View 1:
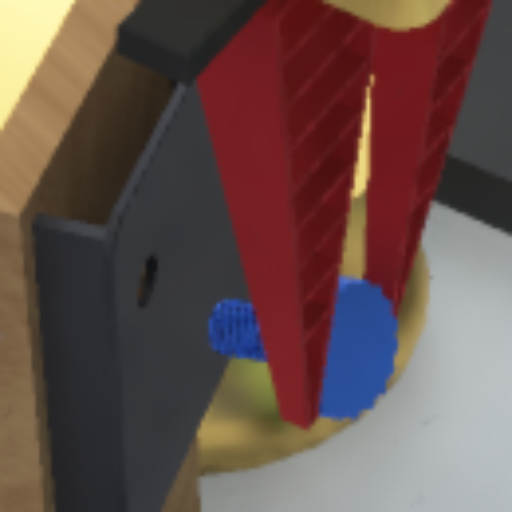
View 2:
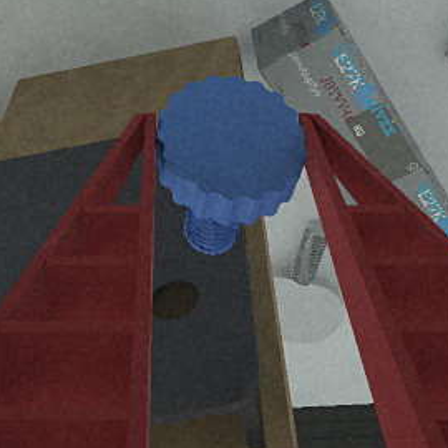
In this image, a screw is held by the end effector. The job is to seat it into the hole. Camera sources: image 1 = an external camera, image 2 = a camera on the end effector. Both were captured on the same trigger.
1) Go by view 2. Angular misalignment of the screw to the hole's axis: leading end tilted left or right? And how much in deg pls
14° left
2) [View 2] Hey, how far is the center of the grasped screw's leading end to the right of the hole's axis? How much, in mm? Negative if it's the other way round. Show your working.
Leading end at (210, 230), hole at (173, 299)
Gap along the axis ≈ 18.6 mm
Pushed straight in, it lands at (231, 309)
Its miss has a component of 52.8 px right
Scale that way ≈ 5.19 px/mm
Offset = 52.8 / 5.19 = 10.2 mm
Answer: 10.2
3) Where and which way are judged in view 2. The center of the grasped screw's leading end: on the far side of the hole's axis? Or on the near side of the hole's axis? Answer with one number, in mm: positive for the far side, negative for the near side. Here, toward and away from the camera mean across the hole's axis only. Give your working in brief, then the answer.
View 2: leading end at (210, 230), hole at (173, 299)
View 1: leading end at (225, 326), hole at (147, 281)
Let g be the gap along the axis, d the offset away from view 2's camera, and s the offset to the right in view 2
s ≈ 10.2 mm
In view 2 it looks 9.0 mm out along the axis: 0.75 g + 0.66 d - 0.03 s = 9.0
In view 1 it looks 15.0 mm out along the axis: 0.97 g + 0.22 d - 0.14 s = 15.0
Solving: g = 18.5 mm, d = -6.9 mm
Answer: -6.9
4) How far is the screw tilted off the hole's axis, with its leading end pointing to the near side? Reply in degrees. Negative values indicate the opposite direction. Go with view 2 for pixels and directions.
-25
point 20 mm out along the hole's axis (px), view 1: (253, 305)
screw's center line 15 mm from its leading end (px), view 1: (290, 338)
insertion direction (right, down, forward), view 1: [-0.95, -0.21, 0.21]
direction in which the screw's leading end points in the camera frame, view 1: [-0.75, -0.14, 0.65]
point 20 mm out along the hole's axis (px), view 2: (149, 217)
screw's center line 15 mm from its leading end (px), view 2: (221, 184)
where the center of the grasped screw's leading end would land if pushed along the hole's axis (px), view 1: (125, 303)
